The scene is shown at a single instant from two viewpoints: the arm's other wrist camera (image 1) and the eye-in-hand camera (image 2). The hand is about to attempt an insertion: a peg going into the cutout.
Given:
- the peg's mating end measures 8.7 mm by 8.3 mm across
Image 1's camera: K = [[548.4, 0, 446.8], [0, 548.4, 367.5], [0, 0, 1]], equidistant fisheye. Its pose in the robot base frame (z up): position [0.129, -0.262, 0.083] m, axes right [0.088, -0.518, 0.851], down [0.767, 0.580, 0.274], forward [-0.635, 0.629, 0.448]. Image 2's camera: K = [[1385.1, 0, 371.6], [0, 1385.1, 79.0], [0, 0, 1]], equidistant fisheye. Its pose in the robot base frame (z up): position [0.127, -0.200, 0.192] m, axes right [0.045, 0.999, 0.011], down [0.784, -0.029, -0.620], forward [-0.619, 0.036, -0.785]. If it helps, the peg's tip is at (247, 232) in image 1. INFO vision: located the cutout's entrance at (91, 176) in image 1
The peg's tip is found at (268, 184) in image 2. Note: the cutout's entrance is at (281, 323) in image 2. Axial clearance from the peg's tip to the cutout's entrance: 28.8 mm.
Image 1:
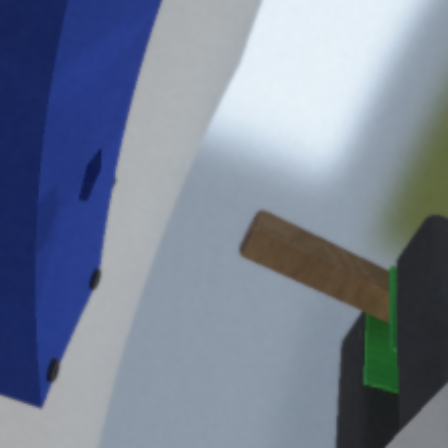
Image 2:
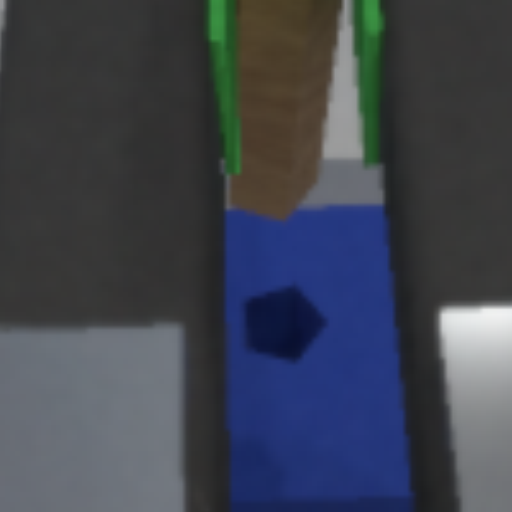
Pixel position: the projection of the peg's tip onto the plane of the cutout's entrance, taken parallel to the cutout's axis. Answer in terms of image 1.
(88, 180)
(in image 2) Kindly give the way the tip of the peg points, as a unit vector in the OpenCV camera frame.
[-0.11, 0.60, 0.80]
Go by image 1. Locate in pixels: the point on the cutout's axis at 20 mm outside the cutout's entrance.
(199, 212)
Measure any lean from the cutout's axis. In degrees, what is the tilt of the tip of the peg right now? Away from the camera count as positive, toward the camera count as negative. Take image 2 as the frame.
+2°
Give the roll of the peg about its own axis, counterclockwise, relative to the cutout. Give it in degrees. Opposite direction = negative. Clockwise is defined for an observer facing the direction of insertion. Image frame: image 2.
+2
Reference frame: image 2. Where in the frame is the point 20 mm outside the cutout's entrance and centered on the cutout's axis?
(272, 226)
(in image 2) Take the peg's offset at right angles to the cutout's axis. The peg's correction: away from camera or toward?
Away from the camera.
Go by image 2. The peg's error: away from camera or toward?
Toward the camera.
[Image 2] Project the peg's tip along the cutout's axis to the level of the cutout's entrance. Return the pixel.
(281, 330)
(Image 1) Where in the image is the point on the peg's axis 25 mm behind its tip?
(374, 292)
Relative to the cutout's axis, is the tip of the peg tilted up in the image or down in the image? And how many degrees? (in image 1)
Up, 5°
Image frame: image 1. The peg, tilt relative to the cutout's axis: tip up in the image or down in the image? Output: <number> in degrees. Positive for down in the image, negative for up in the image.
-5
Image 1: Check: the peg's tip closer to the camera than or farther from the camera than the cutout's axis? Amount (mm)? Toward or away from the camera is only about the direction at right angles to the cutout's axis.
Closer, 0.7 mm
